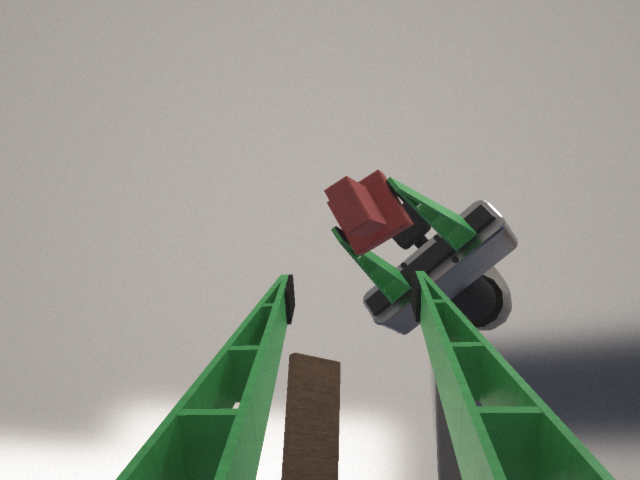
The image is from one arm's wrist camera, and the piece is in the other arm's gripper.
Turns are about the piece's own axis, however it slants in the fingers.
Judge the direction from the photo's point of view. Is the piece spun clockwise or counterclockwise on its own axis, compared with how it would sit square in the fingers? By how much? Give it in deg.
Clockwise, 10.0 deg
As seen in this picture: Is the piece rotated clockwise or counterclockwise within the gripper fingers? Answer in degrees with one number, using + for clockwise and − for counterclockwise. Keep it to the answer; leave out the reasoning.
10.0
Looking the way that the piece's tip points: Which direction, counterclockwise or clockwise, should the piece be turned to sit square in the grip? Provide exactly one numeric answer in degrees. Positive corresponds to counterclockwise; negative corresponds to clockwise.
-10.0
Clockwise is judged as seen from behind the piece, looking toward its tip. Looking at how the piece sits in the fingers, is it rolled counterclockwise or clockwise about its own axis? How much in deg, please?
Counterclockwise, 10.0 deg
